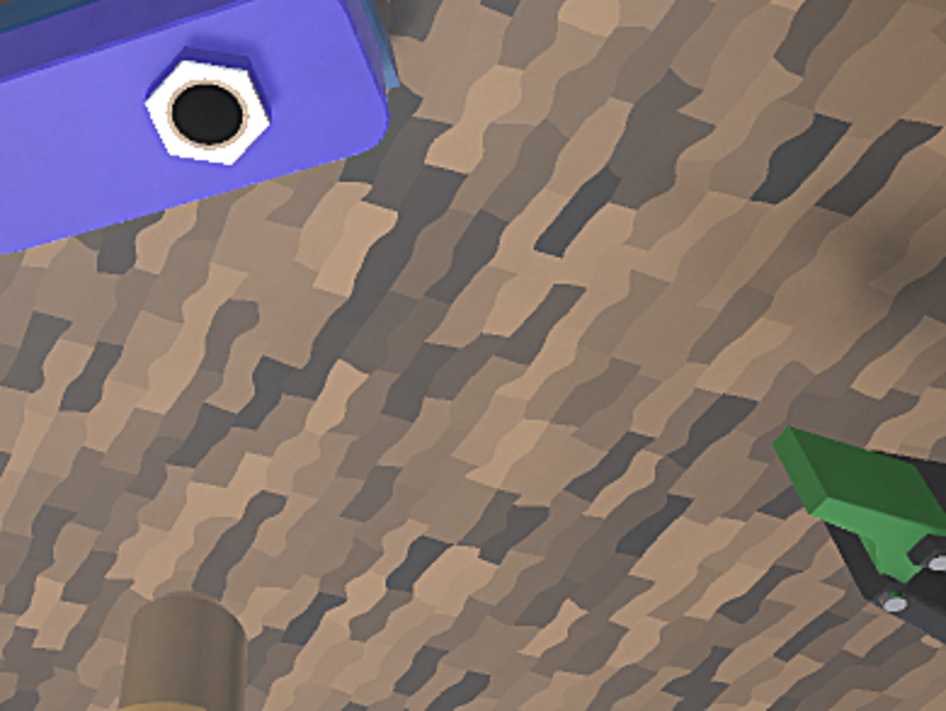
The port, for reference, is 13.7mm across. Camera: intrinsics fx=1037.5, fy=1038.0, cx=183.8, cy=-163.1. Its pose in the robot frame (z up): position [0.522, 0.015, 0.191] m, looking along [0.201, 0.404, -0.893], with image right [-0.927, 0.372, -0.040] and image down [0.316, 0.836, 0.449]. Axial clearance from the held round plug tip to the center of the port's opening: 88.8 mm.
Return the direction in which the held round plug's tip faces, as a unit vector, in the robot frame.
[-0.01, 0.14, -0.99]
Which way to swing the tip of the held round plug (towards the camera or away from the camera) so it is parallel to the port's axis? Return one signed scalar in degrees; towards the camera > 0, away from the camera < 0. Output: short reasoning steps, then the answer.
If it were straight, the held round plug would be seen about 56° from end-on
It's seen about 56° from end-on
Its back end leans 56 - 56 = 0°
Answer: 0
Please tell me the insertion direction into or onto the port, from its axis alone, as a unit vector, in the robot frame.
[0.00, 0.14, -0.99]
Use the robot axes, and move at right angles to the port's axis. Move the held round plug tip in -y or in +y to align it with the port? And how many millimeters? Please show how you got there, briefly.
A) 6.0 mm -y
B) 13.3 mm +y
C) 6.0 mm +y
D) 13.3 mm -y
Move right ≈ -5.0 mm, along [-0.90, 0.43, 0.06]
Move away from the camera ≈ -4.3 mm, along [0.44, 0.89, 0.12]
y: -5.0 × 0.43 + -4.3 × 0.89 = -6.0 mm
Answer: A
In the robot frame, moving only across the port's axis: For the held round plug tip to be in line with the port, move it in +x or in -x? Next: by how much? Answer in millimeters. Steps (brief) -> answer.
Move right ≈ -5.0 mm, along [-0.90, 0.43, 0.06]
Move away from the camera ≈ -4.3 mm, along [0.44, 0.89, 0.12]
x: -5.0 × -0.9 + -4.3 × 0.44 = 2.6 mm
Answer: +x, 2.6 mm
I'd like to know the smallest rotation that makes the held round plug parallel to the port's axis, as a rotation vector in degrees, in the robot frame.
[0, -1, 0]
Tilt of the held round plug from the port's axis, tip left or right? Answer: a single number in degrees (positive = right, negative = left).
1
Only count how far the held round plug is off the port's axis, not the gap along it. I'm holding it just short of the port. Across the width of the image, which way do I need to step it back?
To the left.
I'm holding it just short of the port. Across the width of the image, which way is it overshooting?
To the right.
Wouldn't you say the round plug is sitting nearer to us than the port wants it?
No
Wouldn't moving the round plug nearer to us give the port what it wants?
Yes
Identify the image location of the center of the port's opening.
(207, 114)
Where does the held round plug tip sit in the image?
(189, 619)
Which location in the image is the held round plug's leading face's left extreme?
(149, 612)
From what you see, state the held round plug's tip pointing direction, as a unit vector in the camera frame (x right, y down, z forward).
[0.10, -0.33, 0.94]
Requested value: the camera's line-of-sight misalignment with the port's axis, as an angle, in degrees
34°
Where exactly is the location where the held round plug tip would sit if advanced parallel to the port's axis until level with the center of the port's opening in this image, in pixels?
(231, 136)
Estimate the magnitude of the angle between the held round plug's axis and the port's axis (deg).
1°
